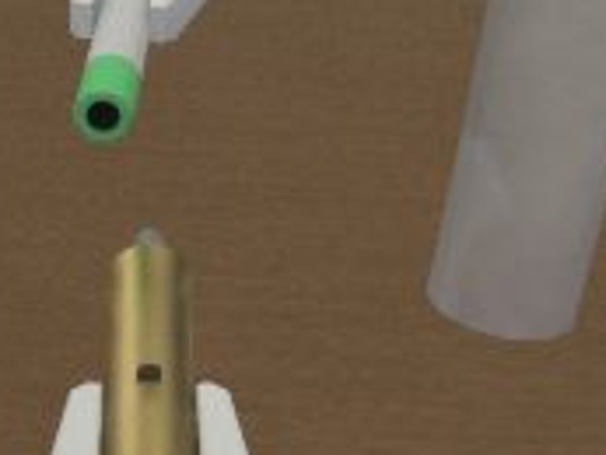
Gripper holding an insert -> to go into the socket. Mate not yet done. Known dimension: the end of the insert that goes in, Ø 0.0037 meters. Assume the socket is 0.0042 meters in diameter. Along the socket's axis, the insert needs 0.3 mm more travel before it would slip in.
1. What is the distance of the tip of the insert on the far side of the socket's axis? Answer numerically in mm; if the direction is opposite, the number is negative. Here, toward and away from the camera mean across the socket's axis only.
15.9
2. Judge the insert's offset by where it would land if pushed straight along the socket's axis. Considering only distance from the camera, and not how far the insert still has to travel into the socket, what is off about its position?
It is too far from the camera
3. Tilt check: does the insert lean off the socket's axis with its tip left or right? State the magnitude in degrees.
Left, 4 degrees
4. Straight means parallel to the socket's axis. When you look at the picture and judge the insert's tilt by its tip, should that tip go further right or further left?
The tip should go further right.
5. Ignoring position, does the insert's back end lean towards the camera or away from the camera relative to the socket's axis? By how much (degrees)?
Towards, 1 degree
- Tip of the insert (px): (149, 241)
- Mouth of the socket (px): (102, 116)
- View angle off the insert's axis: 31 degrees
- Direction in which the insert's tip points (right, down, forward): [0.05, -0.50, 0.86]
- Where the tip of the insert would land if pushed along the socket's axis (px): (149, 240)
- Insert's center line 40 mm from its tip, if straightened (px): (118, 440)
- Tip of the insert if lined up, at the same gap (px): (102, 117)
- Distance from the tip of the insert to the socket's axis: 17.9 mm
